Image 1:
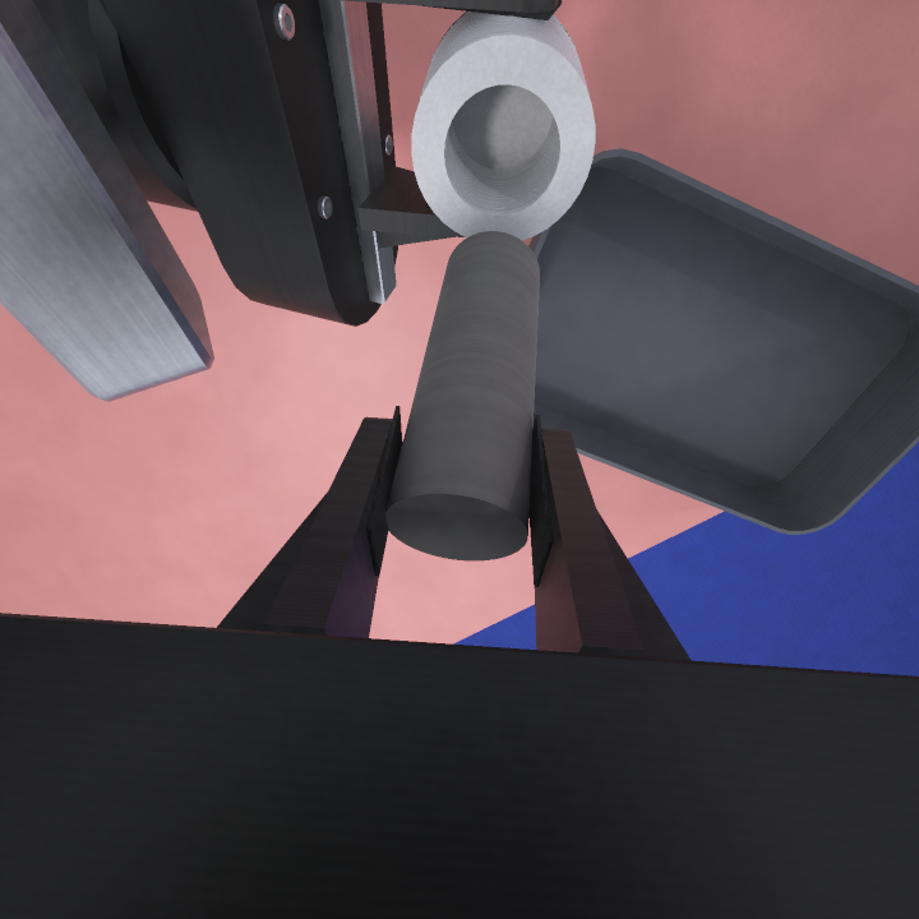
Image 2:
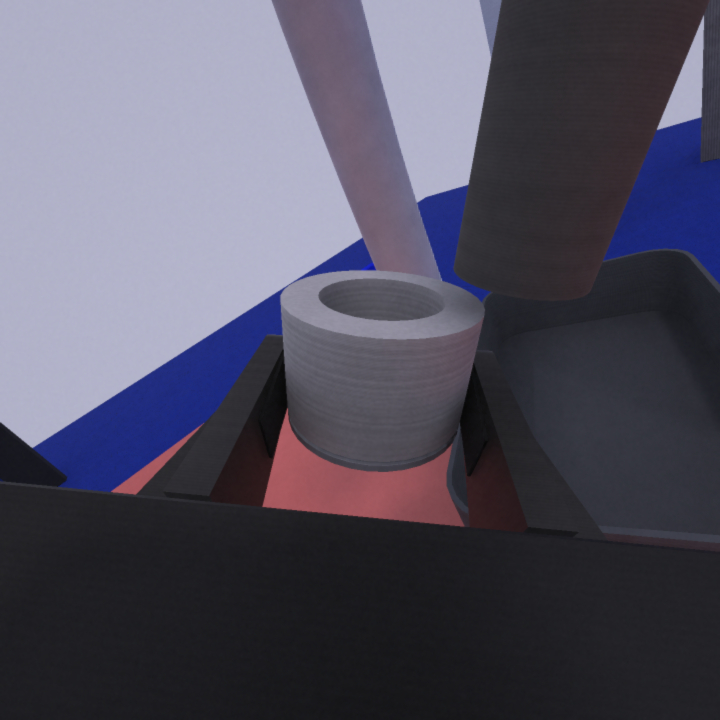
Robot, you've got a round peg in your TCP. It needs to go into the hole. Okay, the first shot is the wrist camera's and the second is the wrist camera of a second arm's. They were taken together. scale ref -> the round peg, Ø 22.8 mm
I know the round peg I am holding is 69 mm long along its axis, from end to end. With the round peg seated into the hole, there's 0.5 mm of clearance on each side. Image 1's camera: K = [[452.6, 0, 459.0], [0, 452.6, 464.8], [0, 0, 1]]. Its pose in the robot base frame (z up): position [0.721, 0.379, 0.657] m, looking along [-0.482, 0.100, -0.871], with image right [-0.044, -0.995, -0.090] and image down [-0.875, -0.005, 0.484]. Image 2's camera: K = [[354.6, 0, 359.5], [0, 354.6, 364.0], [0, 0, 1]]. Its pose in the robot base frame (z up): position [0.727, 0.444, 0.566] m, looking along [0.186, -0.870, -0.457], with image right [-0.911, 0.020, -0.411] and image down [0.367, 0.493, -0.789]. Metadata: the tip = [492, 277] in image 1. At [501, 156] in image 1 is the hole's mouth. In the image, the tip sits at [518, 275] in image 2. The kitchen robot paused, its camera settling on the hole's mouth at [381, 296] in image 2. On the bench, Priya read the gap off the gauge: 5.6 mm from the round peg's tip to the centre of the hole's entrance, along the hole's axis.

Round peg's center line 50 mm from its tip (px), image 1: [469, 438]
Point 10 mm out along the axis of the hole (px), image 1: [501, 179]
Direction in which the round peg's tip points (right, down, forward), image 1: [0.13, -0.82, 0.56]
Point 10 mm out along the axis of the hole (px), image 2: [386, 241]
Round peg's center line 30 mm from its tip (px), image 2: [582, 52]
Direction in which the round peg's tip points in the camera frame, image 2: [-0.03, 0.84, 0.55]
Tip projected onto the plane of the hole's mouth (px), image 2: [510, 305]
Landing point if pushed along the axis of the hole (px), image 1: [493, 264]

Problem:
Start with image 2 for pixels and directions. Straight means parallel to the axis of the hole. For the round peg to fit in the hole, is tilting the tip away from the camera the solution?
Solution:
No

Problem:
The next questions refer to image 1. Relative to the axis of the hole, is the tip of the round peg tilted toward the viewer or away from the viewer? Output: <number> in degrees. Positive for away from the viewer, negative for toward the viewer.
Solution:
1
